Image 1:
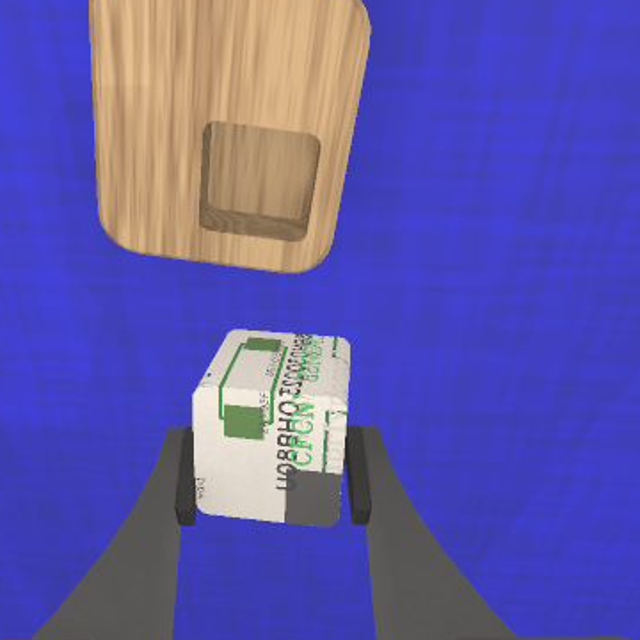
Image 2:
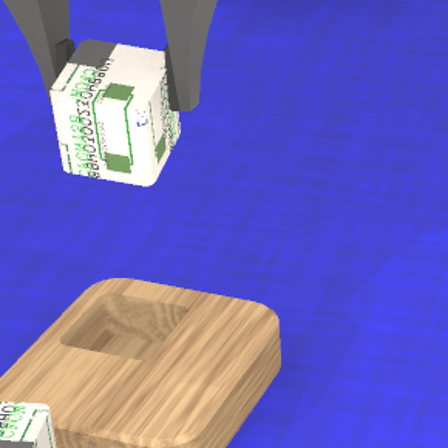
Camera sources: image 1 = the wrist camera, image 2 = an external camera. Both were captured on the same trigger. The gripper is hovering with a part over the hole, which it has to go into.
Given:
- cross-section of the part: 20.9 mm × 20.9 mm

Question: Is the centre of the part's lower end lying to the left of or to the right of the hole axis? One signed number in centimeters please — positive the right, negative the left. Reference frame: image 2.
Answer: 0.42
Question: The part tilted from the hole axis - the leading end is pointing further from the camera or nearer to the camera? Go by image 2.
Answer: Further
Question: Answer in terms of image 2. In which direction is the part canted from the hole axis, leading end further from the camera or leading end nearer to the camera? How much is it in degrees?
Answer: Further, 12.9 deg
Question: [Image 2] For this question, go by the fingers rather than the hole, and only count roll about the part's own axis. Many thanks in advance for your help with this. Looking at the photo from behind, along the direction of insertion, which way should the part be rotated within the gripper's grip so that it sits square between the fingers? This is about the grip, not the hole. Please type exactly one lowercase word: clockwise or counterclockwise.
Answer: counterclockwise
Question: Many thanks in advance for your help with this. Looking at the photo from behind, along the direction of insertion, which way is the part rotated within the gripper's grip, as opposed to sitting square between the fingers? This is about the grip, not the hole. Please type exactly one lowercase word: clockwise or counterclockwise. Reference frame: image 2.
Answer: clockwise
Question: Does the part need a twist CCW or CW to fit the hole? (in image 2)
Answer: It needs a 6.5° twist CW.
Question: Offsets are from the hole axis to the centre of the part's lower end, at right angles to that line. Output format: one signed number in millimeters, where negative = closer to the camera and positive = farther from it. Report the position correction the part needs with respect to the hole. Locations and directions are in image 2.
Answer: -26.2
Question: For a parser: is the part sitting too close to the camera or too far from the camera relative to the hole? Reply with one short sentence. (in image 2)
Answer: It is too far from the camera.
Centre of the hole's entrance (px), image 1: [257, 184]
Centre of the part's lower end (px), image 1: [285, 389]
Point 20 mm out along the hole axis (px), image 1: [246, 227]
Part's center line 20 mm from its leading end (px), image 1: [268, 454]
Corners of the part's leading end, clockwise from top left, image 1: [225, 328], [351, 338], [343, 448], [226, 436]
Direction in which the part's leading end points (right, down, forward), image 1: [0.14, -0.35, 0.93]
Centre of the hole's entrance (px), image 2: [125, 325]
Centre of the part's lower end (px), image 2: [122, 149]
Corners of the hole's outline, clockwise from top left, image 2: [104, 291], [192, 307], [147, 361], [55, 343]
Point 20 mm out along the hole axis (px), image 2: [115, 247]
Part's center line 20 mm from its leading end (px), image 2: [113, 78]
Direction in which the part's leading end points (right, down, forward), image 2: [-0.07, 0.70, 0.71]
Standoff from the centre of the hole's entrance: 2.95 cm
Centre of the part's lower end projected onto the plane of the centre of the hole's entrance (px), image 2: [136, 261]
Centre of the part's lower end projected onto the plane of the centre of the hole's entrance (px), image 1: [292, 301]
